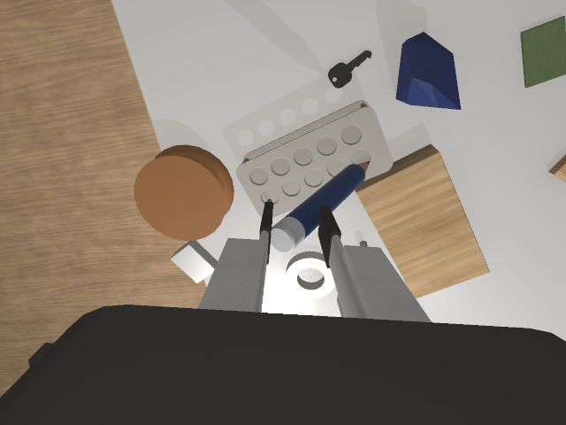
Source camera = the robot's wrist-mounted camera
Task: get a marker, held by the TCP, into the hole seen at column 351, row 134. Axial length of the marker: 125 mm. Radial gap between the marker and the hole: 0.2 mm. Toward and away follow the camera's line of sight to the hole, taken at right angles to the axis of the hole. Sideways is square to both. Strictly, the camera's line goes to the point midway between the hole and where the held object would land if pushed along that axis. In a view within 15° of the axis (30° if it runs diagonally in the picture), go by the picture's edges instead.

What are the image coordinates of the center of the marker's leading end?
(368, 162)

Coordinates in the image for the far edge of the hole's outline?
(355, 143)

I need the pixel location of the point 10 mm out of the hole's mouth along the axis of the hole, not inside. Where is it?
(352, 137)

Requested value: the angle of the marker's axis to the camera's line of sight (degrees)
27°

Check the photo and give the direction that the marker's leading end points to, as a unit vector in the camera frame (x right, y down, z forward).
[0.54, -0.43, 0.72]

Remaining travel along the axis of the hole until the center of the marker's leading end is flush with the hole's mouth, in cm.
Hard to tell at this size: probably 1.90 to 5.00 cm. A closer look would help.

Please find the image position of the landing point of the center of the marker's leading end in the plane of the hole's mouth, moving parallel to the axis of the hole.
(363, 150)

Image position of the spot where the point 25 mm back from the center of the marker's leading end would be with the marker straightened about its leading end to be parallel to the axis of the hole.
(373, 173)

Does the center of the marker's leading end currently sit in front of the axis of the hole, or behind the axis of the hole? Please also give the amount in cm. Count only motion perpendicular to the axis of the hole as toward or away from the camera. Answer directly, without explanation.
Behind, 1.66 cm

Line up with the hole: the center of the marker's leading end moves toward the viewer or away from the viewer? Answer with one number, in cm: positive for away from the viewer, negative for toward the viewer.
-1.66

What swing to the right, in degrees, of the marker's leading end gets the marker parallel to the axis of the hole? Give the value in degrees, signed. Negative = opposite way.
-26

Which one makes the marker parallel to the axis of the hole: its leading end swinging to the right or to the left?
Left

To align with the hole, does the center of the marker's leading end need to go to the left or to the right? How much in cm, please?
Left, 0.41 cm

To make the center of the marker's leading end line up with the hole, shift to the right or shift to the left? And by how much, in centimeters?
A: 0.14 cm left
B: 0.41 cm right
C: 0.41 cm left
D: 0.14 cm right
C
